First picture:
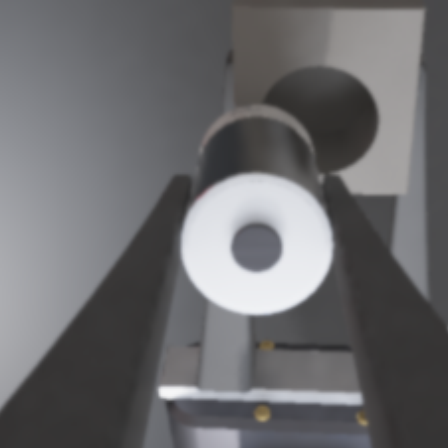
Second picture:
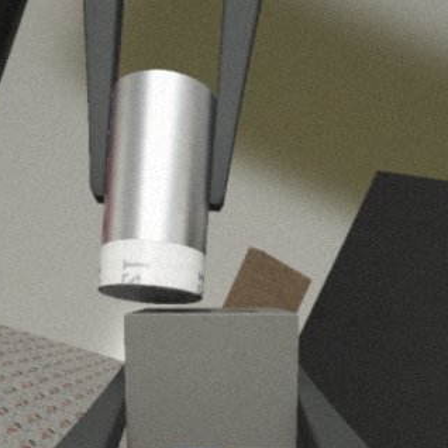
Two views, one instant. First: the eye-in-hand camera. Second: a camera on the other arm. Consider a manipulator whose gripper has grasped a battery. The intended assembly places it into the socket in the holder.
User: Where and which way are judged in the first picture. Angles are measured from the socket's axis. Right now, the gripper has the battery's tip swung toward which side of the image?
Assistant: Left
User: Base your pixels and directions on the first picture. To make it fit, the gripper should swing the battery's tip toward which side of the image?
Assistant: Right
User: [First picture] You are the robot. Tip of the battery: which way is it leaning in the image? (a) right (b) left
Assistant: b
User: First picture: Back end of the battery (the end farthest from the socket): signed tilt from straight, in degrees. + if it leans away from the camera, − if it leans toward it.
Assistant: -11°
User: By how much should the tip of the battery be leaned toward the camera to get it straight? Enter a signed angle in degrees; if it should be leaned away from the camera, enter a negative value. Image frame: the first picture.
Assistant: 11°
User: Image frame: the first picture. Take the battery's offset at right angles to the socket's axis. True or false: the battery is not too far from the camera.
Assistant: False
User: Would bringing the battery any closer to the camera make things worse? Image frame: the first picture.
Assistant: No
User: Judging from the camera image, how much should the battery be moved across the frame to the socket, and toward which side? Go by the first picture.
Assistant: 13.4 mm toward the right
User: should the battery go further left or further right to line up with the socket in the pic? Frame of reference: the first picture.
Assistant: further right
